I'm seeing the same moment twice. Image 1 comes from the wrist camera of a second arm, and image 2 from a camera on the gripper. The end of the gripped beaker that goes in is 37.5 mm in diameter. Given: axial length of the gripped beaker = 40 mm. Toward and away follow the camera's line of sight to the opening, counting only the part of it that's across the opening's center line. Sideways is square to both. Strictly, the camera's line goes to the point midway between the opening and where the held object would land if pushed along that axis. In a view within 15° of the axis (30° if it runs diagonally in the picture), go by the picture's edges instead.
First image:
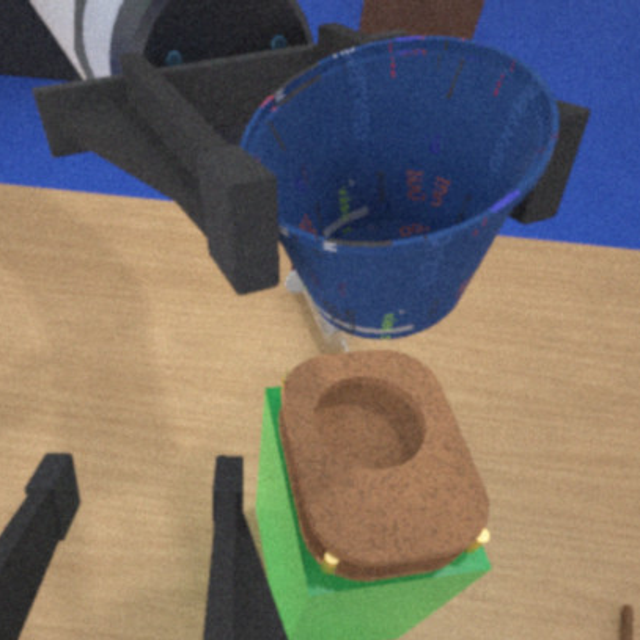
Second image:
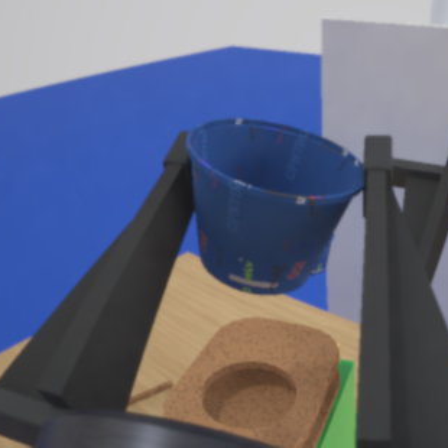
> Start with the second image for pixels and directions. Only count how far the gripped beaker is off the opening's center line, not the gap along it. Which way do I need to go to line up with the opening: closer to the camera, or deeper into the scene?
Deeper into the scene.
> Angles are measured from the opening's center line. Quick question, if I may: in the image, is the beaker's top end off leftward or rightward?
It is off 14° rightward.
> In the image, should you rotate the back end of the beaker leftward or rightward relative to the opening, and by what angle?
Leftward, 14°
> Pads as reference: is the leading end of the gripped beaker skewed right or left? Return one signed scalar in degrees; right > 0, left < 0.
-15
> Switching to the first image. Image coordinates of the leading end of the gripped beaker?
[385, 277]
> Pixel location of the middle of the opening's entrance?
[369, 420]
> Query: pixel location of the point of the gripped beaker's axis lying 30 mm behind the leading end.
[386, 176]
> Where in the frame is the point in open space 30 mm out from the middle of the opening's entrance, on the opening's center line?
[390, 368]
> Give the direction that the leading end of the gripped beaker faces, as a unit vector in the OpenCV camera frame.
[0.23, 0.44, 0.87]
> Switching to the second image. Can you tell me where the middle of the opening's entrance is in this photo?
[248, 393]
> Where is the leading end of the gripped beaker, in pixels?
[254, 260]
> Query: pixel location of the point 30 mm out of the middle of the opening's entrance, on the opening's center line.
[238, 339]
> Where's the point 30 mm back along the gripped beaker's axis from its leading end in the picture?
[271, 181]
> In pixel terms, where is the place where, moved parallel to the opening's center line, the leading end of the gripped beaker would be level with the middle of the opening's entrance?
[273, 399]
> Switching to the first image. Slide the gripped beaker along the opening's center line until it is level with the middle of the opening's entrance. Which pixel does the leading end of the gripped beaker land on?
[339, 423]
